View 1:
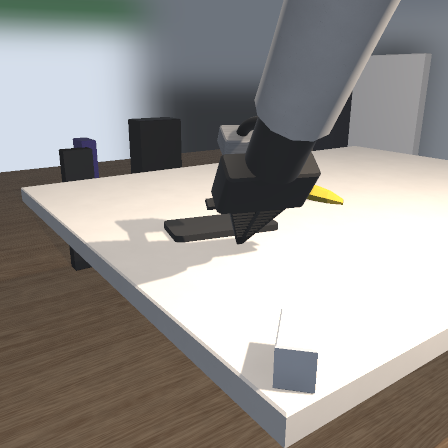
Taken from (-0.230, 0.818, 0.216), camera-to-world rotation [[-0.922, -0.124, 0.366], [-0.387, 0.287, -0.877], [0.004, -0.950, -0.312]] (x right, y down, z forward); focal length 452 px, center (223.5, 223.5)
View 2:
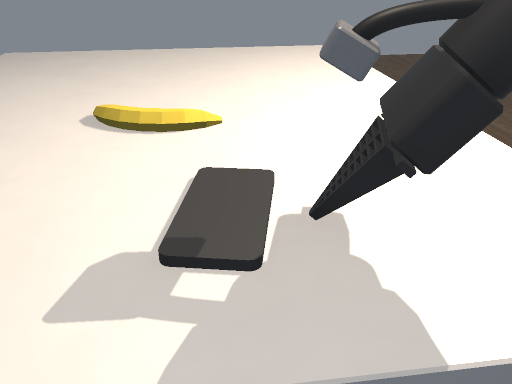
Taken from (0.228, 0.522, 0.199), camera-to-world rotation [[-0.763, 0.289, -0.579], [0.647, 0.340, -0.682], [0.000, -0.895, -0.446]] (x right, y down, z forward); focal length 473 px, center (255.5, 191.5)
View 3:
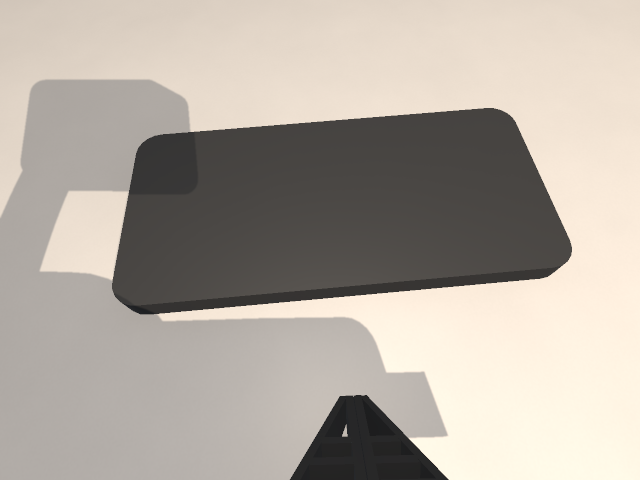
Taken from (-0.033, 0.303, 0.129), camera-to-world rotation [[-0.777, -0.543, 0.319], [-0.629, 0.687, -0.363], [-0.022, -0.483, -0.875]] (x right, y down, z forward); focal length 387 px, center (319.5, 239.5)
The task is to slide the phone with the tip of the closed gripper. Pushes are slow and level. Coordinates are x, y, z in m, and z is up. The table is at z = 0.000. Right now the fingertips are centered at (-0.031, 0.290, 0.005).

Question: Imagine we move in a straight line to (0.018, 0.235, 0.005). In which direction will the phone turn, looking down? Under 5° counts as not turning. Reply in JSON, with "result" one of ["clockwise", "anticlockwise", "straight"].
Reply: {"result": "straight"}

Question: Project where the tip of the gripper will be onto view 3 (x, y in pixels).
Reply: (336, 203)

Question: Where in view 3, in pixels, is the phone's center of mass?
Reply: (335, 200)

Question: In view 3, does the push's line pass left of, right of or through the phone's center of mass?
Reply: Through it
